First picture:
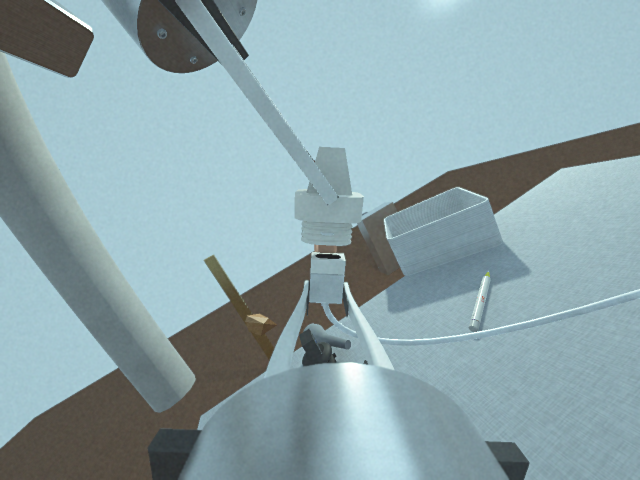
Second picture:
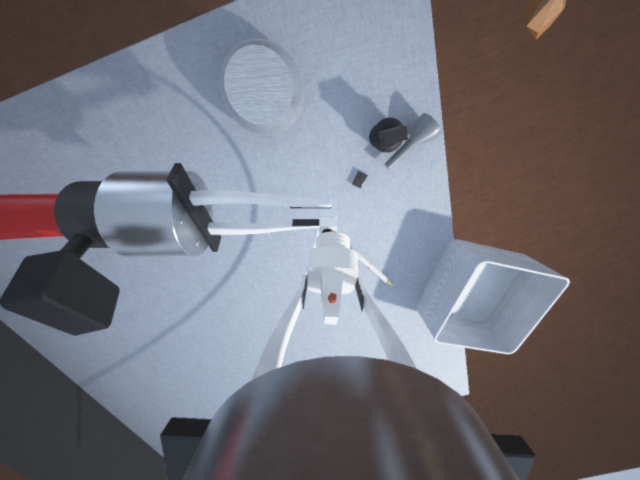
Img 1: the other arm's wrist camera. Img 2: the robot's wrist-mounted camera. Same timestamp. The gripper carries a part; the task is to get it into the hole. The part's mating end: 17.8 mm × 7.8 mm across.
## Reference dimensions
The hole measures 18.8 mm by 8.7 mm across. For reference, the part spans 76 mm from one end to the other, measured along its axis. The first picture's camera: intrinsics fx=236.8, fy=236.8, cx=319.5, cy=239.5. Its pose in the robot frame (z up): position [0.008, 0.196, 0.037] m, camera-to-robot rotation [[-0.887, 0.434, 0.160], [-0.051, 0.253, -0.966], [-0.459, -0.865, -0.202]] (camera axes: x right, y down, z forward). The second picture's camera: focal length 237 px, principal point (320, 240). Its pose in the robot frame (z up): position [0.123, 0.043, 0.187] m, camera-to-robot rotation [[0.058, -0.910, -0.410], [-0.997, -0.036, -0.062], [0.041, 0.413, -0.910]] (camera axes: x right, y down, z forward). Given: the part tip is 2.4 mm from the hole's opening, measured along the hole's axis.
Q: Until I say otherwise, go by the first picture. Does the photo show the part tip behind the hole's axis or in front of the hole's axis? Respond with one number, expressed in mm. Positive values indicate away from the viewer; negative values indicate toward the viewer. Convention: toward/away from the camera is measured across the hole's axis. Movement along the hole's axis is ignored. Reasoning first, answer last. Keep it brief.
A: The first picture: leading end at (325, 251), hole at (328, 256)
The second picture: leading end at (332, 236), hole at (327, 235)
Let g be the gap along the axis, d the offset away from the first picture's camera, and s the offset to the right in the first picture
s ≈ -2.4 mm
In the first picture it looks 3.7 mm out along the axis: 0.93 g + 0.36 d = 3.7
In the second picture it looks 4.4 mm across the axis (right is positive): 1.0 d - 0.08 s = 4.4
Solving: g = 2.3 mm, d = 4.2 mm
So: 4.2
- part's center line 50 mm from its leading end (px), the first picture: (329, 186)
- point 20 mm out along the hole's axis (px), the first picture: (329, 231)
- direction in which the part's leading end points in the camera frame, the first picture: [-0.05, 0.95, 0.30]
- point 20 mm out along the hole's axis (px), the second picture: (326, 253)
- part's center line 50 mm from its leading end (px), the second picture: (331, 287)
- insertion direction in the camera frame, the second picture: [0.04, -0.82, 0.58]
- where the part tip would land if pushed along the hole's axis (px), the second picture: (332, 234)
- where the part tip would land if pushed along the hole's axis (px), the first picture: (325, 254)

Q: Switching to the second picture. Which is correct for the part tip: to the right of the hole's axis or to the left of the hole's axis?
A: right

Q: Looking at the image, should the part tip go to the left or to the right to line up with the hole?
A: left

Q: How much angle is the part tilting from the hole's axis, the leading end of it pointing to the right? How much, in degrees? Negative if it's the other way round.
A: 0
